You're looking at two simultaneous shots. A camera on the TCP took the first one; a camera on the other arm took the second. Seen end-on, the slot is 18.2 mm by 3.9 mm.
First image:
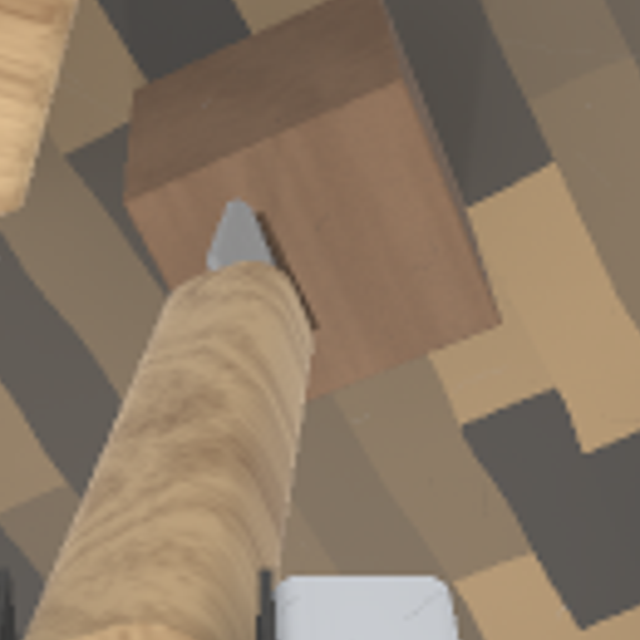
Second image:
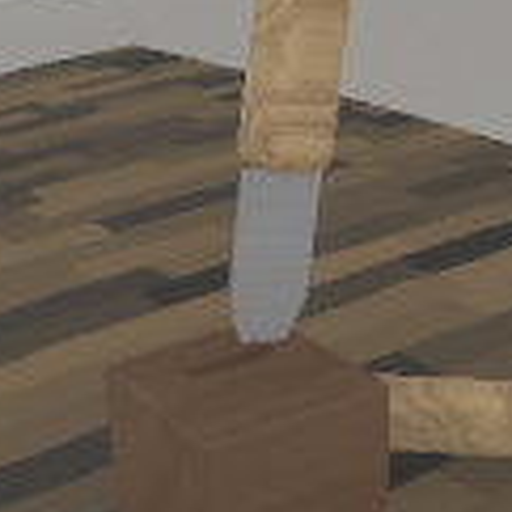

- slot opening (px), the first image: [278, 276]
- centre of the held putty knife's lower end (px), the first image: [262, 242]
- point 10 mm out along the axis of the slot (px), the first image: [281, 314]
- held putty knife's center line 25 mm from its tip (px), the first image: [244, 306]
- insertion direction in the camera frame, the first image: [0.00, -0.60, 0.80]
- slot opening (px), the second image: [231, 361]
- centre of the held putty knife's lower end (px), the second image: [262, 340]
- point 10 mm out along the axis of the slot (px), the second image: [228, 310]
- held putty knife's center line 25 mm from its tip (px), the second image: [278, 204]
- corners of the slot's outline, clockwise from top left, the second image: [181, 372], [267, 344], [279, 351], [192, 380]
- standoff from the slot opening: 2.6 mm
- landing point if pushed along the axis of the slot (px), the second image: [262, 353]
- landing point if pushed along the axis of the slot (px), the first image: [261, 233]
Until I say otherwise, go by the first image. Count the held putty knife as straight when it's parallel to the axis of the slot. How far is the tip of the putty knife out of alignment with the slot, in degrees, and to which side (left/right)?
6 degrees, right
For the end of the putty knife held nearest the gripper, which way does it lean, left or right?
left
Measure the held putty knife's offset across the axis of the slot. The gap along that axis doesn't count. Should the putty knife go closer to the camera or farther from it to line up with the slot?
Farther
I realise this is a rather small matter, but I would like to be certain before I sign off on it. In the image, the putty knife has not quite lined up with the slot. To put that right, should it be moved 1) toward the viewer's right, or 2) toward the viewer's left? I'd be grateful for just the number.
1
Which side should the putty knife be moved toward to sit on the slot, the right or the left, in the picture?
right
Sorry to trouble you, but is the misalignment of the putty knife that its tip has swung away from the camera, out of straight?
Yes
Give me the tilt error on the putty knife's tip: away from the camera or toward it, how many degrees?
Away from the camera, 11°
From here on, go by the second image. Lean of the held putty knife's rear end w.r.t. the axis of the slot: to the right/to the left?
right
